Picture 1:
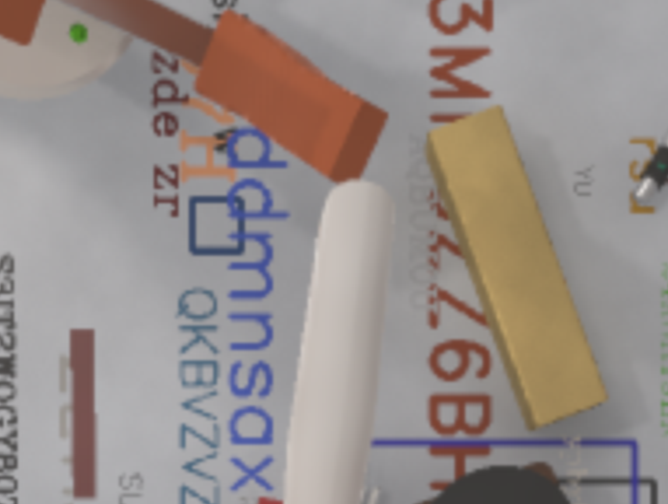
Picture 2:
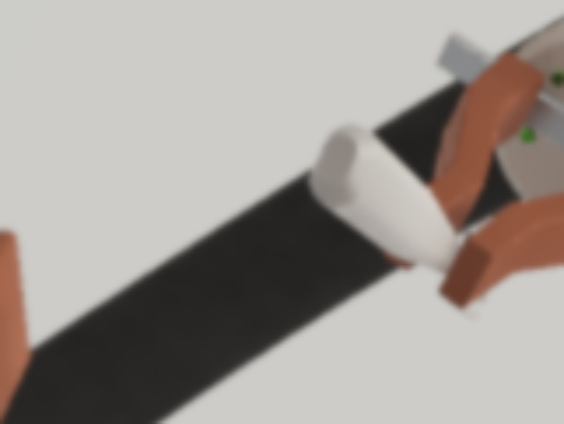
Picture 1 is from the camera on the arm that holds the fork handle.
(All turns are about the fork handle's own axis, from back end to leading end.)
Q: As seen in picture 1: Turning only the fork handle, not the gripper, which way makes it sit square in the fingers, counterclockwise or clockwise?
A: Counterclockwise
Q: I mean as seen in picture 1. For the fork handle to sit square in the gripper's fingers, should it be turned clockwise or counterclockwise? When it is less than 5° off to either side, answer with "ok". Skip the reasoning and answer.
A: Counterclockwise
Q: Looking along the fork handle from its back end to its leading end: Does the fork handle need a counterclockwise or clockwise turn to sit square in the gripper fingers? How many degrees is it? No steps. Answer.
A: 13° counterclockwise
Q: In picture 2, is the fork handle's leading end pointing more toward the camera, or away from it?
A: Toward
